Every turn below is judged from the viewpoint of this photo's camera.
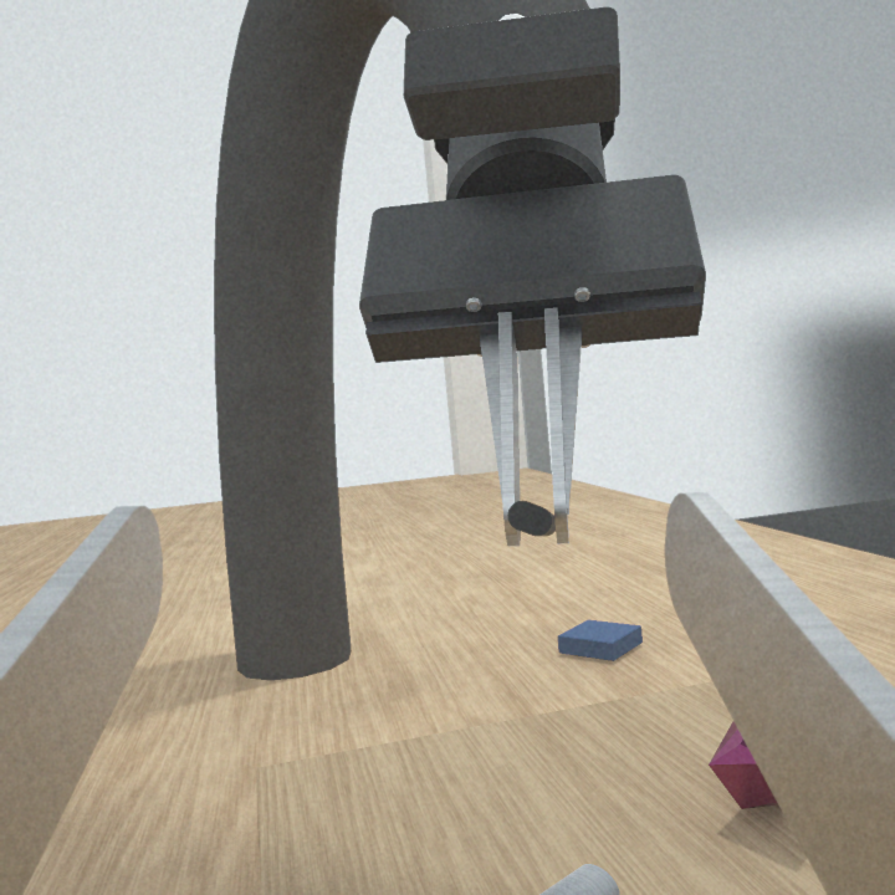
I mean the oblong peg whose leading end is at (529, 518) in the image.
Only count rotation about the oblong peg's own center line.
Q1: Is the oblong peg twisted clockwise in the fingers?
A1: Yes
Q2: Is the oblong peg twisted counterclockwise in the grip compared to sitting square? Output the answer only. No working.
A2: No
